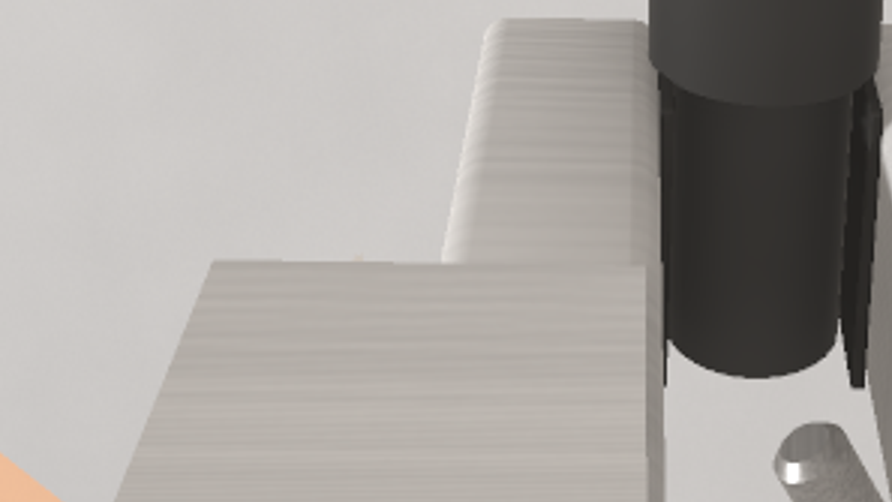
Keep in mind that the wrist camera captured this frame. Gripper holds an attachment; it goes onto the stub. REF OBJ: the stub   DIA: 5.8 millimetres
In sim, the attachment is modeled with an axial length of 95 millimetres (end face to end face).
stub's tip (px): (804, 442)
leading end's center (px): (750, 329)
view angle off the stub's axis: 53.9 degrees
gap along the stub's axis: 6.2 mm
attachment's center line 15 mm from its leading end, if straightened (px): (660, 172)
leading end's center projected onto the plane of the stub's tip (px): (786, 390)
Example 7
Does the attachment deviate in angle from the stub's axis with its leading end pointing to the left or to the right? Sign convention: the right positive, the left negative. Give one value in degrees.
-27.3
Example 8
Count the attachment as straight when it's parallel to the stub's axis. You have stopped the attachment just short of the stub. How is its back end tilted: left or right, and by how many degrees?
Right, 27.3°
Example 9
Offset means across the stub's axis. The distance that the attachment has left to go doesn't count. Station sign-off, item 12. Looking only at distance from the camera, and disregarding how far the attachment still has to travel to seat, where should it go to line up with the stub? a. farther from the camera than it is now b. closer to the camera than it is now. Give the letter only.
b
